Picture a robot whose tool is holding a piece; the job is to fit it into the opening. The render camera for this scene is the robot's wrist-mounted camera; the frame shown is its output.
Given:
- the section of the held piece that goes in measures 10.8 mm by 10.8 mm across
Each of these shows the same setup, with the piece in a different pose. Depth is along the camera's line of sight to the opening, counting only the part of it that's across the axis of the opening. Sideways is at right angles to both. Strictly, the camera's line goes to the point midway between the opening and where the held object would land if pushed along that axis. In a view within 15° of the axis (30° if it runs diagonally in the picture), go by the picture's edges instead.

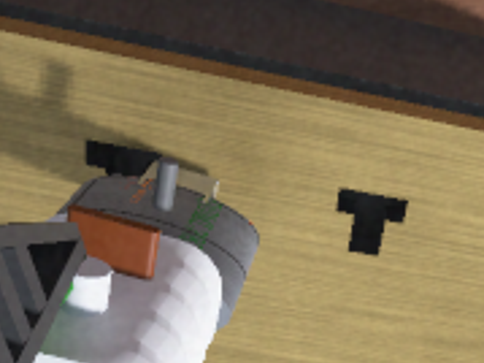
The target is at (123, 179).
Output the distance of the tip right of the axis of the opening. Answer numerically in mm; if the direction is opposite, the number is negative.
10
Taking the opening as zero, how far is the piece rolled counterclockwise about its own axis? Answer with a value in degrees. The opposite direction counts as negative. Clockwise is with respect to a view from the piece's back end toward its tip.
-5.3
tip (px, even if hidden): (182, 198)
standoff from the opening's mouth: 2 mm

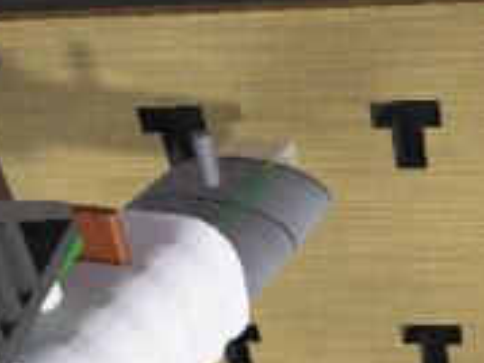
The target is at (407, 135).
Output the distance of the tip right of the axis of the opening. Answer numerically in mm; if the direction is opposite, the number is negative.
-17
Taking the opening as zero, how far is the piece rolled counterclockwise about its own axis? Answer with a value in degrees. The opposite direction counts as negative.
-2.8
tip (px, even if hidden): (270, 168)
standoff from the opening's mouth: 12 mm

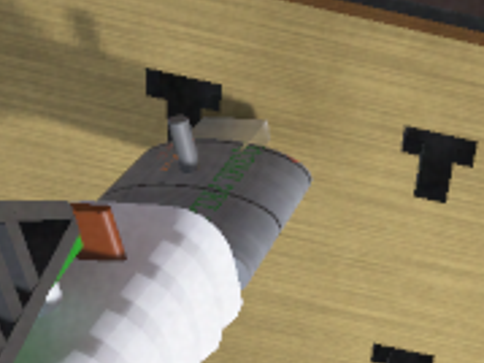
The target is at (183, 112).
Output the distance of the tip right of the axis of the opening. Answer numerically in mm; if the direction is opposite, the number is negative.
11
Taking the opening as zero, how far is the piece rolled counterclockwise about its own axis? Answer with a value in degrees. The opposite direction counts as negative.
12.2
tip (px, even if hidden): (243, 148)
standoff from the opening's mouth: 2 mm

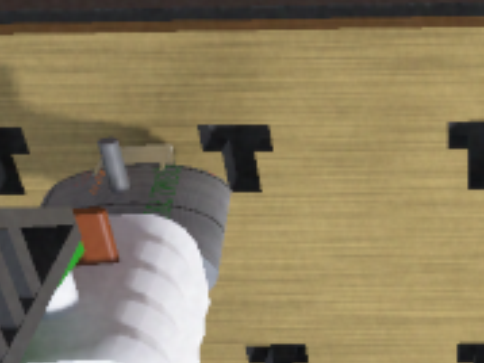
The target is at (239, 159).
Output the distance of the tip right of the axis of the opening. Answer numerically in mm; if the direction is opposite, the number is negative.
-15
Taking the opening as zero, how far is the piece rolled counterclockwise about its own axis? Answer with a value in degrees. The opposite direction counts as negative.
-0.7
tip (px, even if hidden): (146, 175)
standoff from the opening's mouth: 5 mm

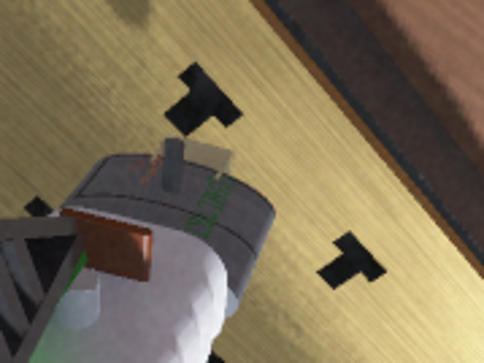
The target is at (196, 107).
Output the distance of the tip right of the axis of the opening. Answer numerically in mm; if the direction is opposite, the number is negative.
5
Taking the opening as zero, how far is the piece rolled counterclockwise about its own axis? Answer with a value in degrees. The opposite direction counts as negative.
38.7
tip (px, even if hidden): (199, 170)
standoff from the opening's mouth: 22 mm

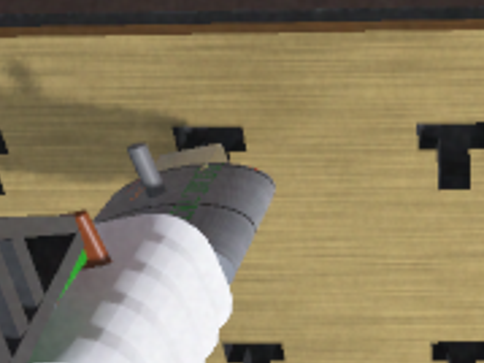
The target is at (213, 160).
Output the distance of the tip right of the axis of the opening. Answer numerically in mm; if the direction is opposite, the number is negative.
0
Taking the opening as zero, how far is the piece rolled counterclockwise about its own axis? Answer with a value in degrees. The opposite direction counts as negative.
10.6
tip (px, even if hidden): (204, 177)
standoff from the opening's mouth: 7 mm
